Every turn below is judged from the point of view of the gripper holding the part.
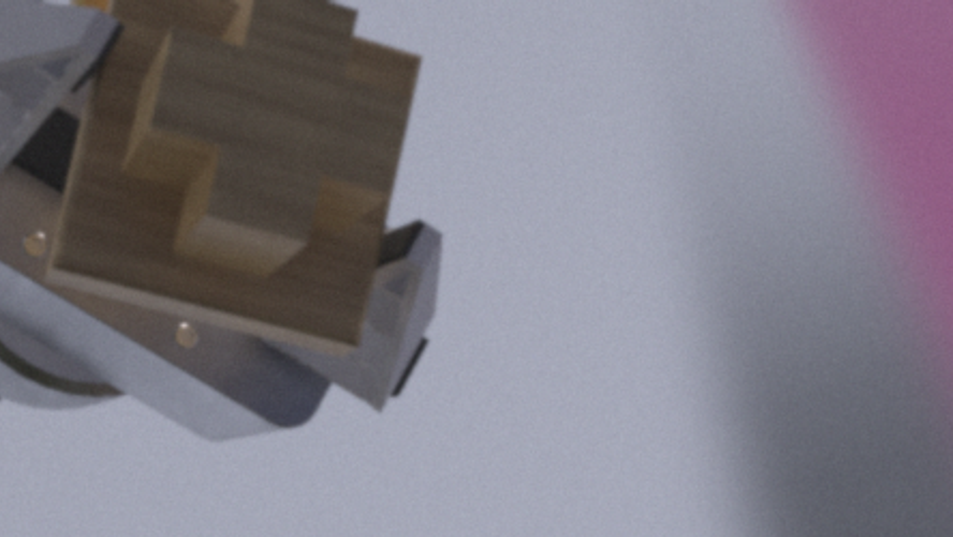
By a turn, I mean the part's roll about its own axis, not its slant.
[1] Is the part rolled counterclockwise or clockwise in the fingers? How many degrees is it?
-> 17° clockwise
